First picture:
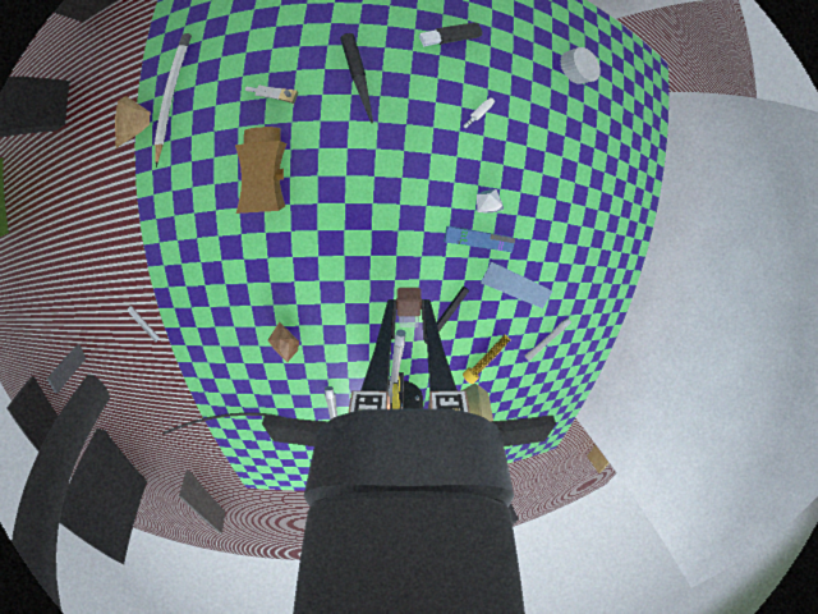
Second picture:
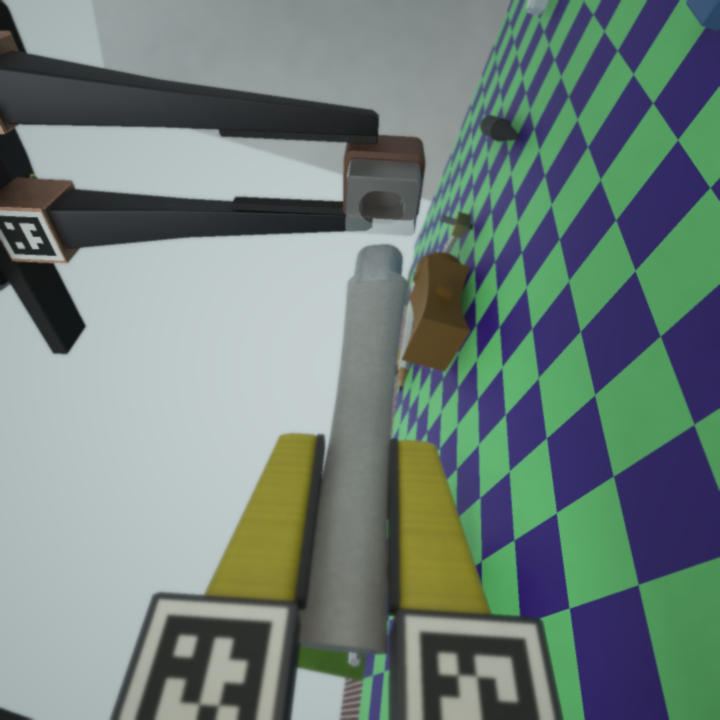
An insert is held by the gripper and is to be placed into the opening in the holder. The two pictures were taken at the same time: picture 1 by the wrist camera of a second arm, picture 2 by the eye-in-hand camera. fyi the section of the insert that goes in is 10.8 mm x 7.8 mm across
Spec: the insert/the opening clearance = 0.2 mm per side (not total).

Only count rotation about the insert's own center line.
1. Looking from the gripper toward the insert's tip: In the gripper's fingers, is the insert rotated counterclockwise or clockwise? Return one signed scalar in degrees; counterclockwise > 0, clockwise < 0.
12
